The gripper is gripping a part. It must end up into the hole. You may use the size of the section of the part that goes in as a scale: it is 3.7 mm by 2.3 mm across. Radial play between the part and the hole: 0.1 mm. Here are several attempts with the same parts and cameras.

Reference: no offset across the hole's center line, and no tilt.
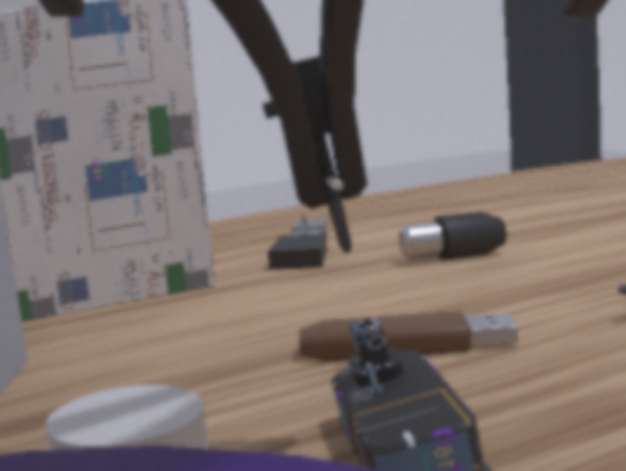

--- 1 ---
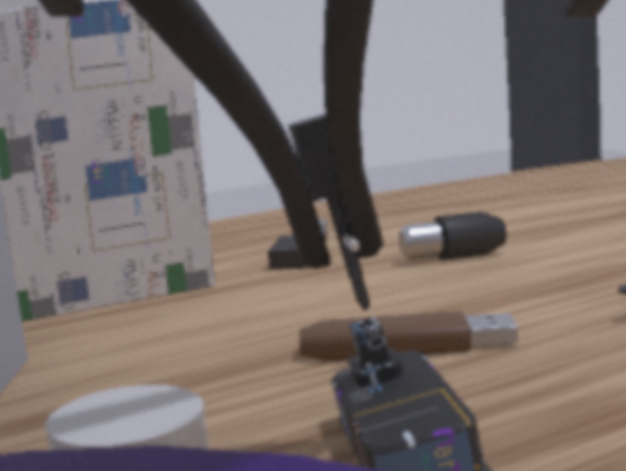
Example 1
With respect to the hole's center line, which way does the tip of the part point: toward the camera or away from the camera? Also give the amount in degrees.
1° toward
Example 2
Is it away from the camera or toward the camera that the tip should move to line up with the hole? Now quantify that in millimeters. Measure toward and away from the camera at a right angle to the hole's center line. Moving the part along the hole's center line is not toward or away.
3.8 mm away
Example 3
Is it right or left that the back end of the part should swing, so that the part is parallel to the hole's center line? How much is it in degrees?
2° right
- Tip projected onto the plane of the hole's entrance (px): (370, 329)
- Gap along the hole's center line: 4.1 mm
